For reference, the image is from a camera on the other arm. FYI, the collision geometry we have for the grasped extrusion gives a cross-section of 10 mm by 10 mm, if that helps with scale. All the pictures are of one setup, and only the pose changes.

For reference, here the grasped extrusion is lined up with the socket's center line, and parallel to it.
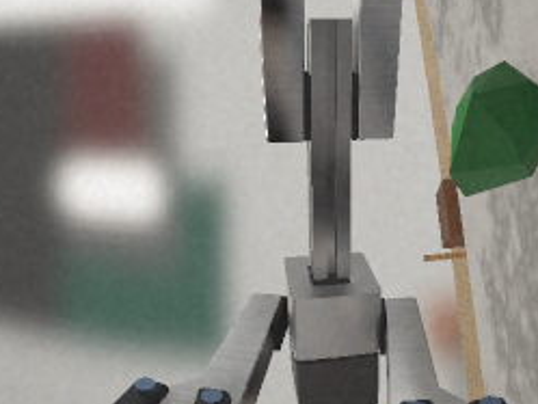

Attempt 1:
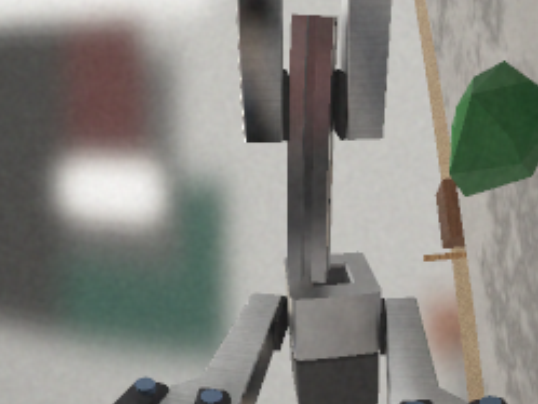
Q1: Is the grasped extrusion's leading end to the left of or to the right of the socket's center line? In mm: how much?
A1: left, 5.5 mm

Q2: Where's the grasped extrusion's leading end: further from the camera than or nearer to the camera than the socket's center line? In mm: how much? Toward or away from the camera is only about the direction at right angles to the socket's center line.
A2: nearer, 2.6 mm

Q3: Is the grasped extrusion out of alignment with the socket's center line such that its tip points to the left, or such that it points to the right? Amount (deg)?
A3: left, 2°

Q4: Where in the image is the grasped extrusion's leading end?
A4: (309, 272)

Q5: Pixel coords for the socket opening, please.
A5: (329, 274)

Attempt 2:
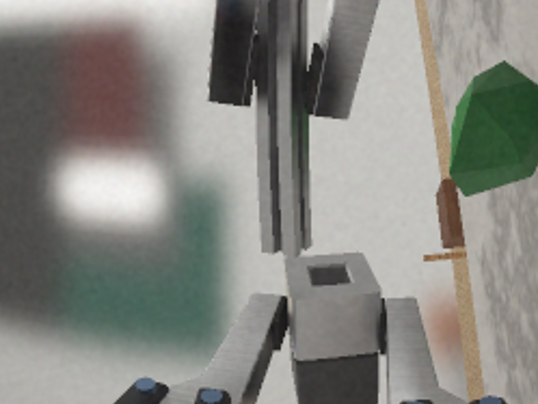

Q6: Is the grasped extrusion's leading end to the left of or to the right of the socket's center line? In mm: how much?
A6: left, 11.4 mm

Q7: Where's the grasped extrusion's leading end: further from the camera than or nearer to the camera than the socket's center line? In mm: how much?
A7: nearer, 2.3 mm

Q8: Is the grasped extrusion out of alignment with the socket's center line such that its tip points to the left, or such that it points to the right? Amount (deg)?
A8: 0°

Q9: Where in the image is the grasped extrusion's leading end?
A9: (287, 249)

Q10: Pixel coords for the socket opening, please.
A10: (329, 274)

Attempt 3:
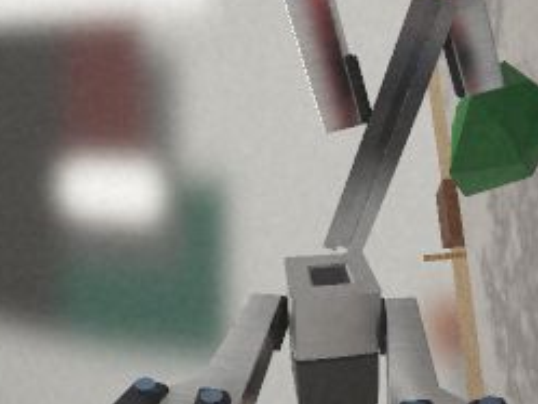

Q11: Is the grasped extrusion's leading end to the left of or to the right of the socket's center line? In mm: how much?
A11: right, 3.9 mm

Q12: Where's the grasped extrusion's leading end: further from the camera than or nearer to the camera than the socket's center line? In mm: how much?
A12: nearer, 2.0 mm

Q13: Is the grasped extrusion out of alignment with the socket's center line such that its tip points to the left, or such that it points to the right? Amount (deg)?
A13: left, 17°

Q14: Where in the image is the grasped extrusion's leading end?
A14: (343, 243)

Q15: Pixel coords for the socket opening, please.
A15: (329, 274)

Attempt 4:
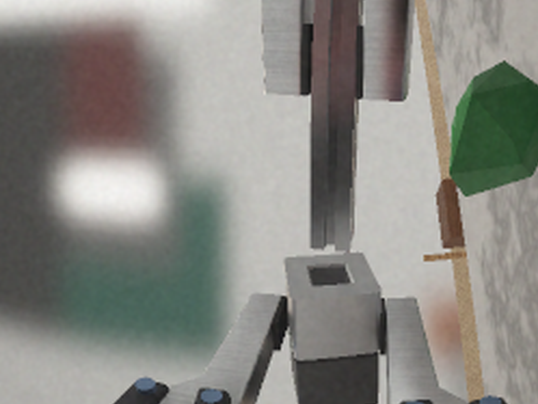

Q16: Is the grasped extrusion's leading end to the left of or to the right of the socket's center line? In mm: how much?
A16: right, 0.8 mm

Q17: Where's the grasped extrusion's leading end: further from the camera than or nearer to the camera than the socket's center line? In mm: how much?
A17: nearer, 6.5 mm

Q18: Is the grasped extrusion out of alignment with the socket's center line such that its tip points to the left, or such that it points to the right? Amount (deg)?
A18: left, 2°

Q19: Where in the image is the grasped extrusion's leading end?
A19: (332, 241)

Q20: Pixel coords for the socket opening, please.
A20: (329, 274)

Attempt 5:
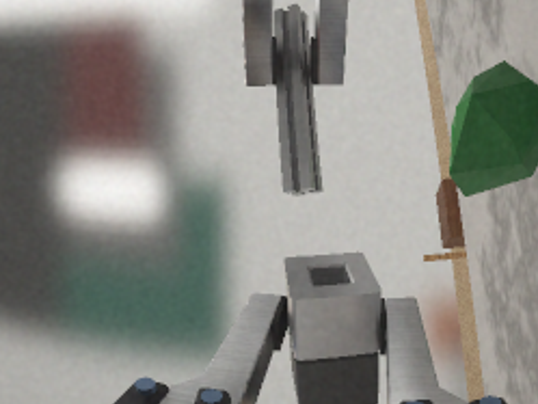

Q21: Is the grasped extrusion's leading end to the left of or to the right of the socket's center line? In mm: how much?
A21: left, 7.4 mm

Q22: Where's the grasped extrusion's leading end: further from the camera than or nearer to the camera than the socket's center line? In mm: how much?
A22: further, 30.8 mm

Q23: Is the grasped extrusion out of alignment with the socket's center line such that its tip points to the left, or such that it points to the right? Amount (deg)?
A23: right, 5°

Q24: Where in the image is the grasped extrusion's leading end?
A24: (303, 192)

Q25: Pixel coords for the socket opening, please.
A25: (329, 274)

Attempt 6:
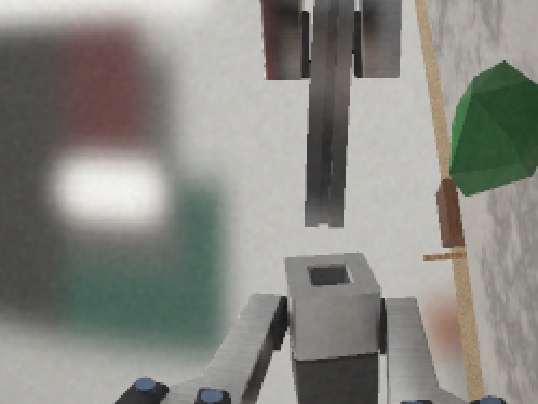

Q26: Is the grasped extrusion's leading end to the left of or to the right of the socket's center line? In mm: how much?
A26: left, 1.5 mm

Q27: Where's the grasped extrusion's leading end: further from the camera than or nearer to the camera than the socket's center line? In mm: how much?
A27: further, 0.4 mm

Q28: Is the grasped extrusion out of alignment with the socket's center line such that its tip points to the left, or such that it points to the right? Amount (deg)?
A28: left, 3°

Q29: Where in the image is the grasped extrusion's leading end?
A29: (323, 220)

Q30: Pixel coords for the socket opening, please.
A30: (329, 274)
